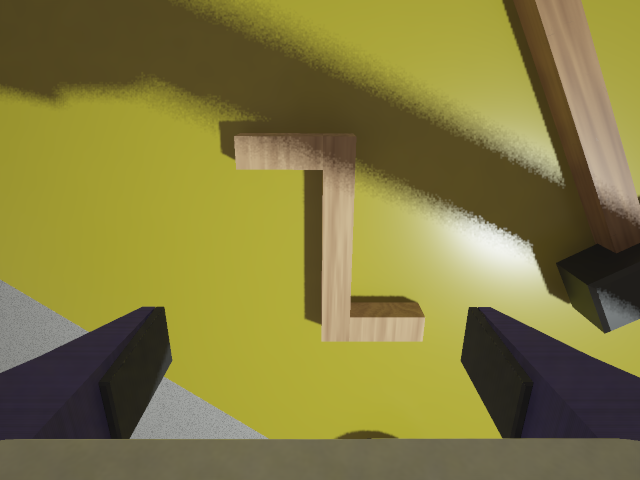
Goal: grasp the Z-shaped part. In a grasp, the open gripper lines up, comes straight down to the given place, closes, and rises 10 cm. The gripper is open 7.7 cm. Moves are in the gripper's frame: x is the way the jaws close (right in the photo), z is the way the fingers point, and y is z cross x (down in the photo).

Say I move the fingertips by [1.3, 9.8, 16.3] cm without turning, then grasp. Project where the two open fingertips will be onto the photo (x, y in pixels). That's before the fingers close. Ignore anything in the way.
[281, 322] and [386, 322]

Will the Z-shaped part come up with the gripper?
No

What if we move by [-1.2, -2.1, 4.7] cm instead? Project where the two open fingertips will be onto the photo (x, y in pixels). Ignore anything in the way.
[173, 207] and [390, 207]

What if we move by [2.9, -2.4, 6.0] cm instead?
[293, 192] and [493, 192]
